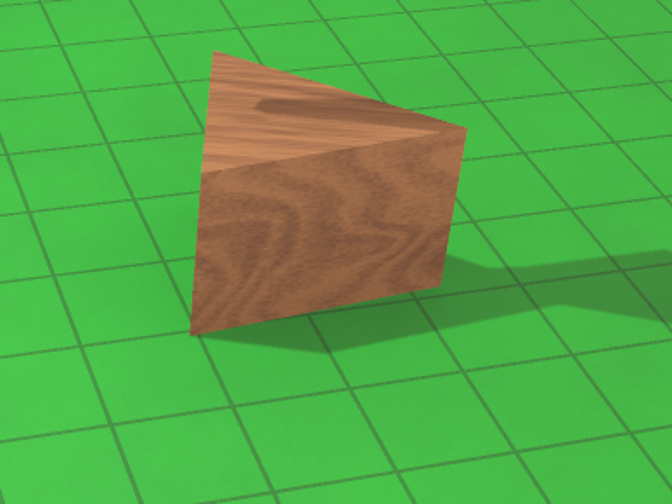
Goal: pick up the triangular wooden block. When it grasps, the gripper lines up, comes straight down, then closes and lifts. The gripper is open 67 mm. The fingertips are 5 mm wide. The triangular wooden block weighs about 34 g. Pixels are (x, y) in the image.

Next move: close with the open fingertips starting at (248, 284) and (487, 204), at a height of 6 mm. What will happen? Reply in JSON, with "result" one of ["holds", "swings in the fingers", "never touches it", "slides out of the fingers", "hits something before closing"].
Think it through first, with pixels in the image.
Way in: a finger hits the triangular wooden block at (266, 152).
Answer: {"result": "hits something before closing"}
